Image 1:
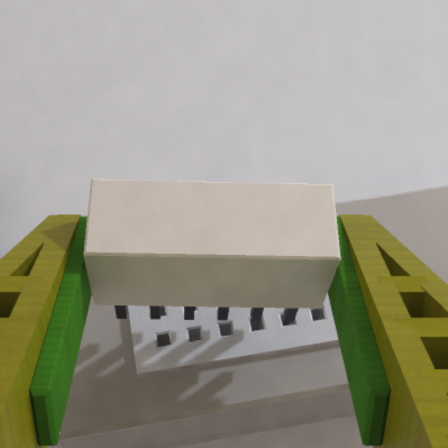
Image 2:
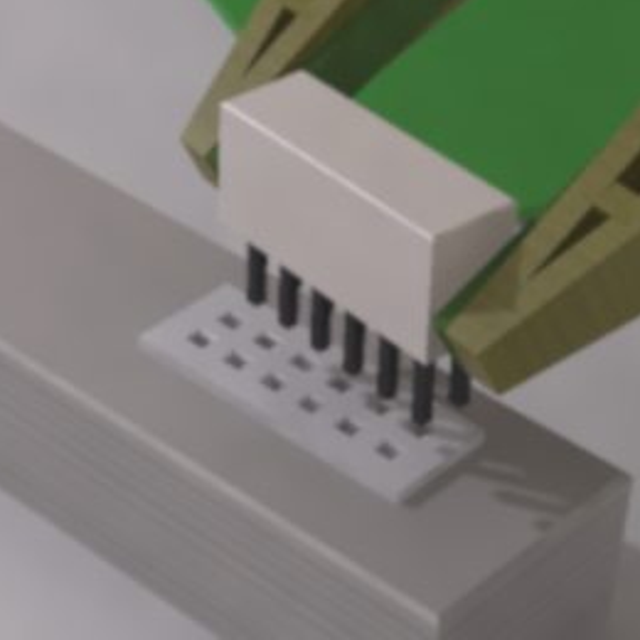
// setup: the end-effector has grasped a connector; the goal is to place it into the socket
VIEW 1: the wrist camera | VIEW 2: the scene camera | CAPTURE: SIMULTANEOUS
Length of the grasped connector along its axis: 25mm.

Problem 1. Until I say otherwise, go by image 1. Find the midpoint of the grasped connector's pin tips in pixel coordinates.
(205, 300)

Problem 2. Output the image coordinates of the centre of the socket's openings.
(238, 311)

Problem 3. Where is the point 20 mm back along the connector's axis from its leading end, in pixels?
(211, 236)

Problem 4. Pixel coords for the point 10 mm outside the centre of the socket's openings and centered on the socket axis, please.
(240, 287)

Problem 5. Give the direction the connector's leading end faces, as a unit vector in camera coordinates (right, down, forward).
[-0.04, 0.52, 0.85]

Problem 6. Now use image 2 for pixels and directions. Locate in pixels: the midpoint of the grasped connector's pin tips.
(354, 350)

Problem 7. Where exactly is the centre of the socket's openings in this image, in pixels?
(307, 382)

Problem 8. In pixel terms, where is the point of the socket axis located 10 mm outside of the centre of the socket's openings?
(315, 306)

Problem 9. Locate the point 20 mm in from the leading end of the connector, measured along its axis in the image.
(362, 190)

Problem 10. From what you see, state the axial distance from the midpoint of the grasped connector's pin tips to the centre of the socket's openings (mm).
7.3 mm

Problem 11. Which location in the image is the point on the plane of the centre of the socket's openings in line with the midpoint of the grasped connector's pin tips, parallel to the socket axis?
(348, 405)

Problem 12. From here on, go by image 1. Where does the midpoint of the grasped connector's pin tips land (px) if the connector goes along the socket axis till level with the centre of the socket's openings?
(205, 317)

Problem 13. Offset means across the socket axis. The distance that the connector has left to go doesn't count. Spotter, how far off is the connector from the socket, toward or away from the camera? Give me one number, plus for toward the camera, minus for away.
+1.3 mm

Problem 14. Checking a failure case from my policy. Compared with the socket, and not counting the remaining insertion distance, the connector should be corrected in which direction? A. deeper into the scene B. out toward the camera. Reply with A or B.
A

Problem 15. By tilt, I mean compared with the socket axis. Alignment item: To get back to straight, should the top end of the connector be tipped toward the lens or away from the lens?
The top end should be tipped 2° toward the lens.

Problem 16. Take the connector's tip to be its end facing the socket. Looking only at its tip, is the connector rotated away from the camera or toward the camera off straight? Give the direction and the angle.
Toward the camera, 2°

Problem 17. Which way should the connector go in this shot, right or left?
It should go right.

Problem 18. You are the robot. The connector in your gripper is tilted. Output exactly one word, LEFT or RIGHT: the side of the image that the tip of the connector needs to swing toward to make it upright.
RIGHT

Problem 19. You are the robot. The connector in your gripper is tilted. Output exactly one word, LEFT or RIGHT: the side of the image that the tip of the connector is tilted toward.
LEFT

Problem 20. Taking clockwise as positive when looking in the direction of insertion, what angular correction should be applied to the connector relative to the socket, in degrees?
-10°

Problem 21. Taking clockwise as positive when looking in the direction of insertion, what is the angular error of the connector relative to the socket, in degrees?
10°
